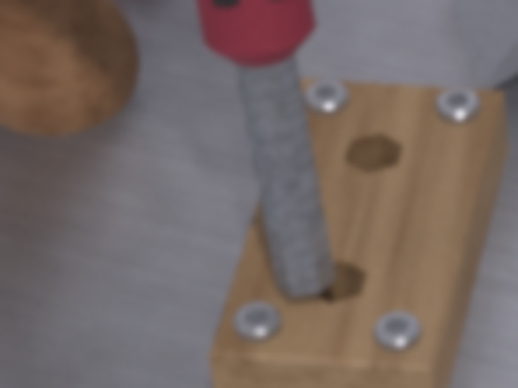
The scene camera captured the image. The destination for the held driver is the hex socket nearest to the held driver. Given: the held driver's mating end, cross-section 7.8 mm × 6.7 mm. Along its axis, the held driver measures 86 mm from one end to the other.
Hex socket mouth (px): (336, 281)
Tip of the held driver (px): (307, 285)
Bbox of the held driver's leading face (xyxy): [283, 273, 331, 296]
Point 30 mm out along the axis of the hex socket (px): (313, 107)
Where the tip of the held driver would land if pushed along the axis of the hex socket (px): (309, 300)
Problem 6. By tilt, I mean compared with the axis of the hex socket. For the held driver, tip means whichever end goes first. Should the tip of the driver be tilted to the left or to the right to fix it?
The tip should be tilted to the left.
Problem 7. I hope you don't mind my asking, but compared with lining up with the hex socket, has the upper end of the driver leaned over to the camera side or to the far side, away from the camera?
Far side
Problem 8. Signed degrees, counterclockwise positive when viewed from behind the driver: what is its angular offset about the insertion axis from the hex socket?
-19
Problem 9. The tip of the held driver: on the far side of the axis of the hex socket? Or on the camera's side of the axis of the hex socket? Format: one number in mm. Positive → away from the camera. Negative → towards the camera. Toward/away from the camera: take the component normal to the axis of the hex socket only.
-2.9
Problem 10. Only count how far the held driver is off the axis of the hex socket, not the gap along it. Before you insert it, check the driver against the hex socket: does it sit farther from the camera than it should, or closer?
Closer
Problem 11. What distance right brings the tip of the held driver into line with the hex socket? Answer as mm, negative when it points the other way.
+3.9
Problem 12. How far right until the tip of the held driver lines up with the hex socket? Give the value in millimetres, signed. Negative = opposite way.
+3.9
